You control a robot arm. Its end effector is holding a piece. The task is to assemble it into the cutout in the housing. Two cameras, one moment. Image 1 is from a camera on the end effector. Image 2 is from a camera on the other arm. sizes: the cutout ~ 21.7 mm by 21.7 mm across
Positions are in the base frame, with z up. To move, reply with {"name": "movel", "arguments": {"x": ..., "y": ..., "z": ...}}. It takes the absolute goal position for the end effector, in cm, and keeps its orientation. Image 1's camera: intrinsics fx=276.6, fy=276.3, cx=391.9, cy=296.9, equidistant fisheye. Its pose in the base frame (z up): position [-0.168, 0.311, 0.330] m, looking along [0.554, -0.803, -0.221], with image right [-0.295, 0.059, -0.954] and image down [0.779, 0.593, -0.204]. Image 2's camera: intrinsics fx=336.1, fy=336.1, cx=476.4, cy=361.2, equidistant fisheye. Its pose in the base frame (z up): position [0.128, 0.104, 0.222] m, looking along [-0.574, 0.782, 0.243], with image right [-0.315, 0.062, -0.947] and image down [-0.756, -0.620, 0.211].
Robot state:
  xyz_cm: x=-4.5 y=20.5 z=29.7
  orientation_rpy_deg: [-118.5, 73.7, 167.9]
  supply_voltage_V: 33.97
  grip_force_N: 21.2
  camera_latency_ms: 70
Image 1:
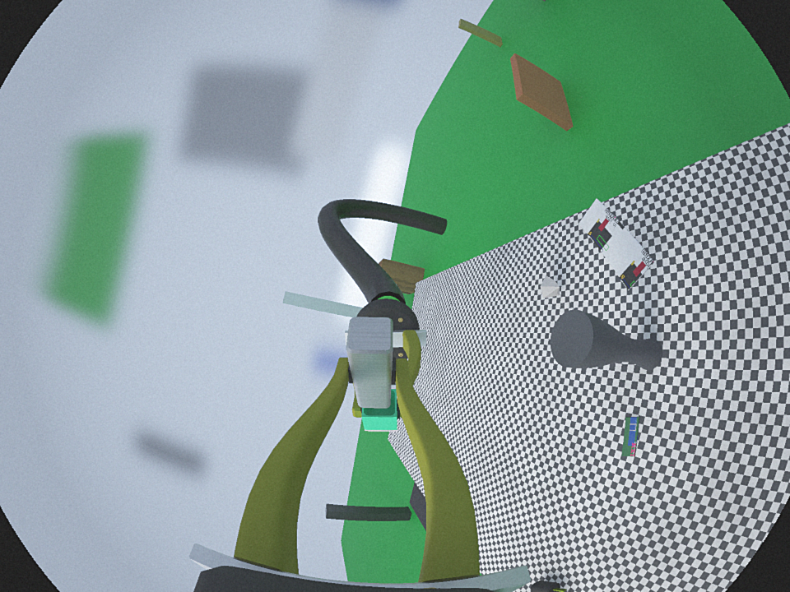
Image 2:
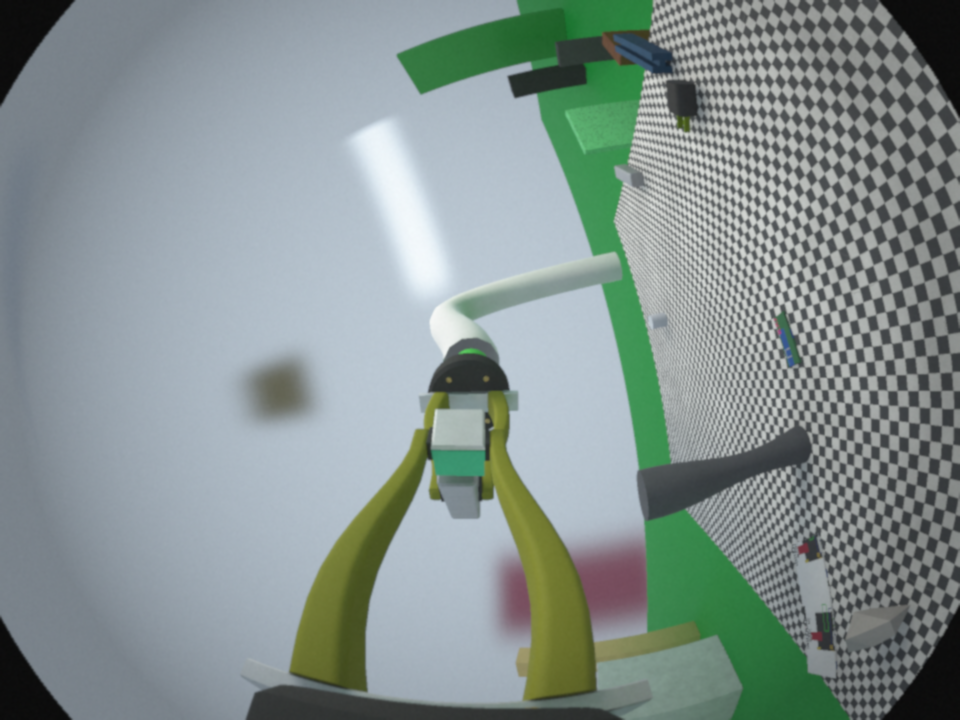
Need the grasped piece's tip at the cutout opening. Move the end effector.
{"name": "movel", "arguments": {"x": -3.5, "y": 20.5, "z": 29.1}}
